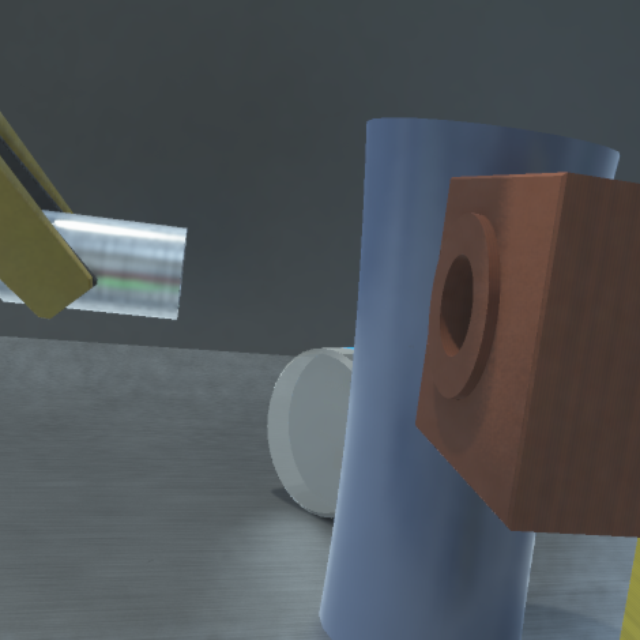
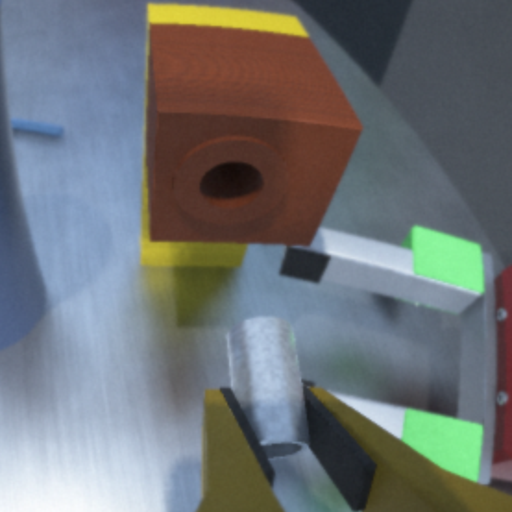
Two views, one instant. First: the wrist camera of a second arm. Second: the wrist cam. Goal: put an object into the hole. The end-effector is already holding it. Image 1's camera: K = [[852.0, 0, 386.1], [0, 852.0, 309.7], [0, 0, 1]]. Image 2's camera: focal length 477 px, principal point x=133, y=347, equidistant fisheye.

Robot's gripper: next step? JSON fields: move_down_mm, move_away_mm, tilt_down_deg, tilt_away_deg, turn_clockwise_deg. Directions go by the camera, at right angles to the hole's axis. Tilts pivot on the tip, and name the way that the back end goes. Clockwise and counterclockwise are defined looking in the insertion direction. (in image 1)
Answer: {"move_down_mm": 0.0, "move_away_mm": 0.3, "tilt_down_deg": 0, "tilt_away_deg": 0, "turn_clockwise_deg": 0}
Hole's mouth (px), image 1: x=455, y=305
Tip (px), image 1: x=181, y=273
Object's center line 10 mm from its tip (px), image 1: x=115, y=266
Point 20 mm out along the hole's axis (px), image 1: x=339, y=291
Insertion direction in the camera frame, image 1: [0.97, 0.11, 0.23]
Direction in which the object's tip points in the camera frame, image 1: [0.97, 0.11, 0.22]
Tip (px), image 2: x=259, y=333
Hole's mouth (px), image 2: x=231, y=185
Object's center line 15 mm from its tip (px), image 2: x=268, y=400
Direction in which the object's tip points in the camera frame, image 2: [0.00, -0.89, 0.46]
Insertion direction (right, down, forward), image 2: [-0.01, -0.89, 0.46]
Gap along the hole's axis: 45.0 mm
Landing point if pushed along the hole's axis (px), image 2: x=233, y=185
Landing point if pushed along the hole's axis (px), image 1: x=456, y=305
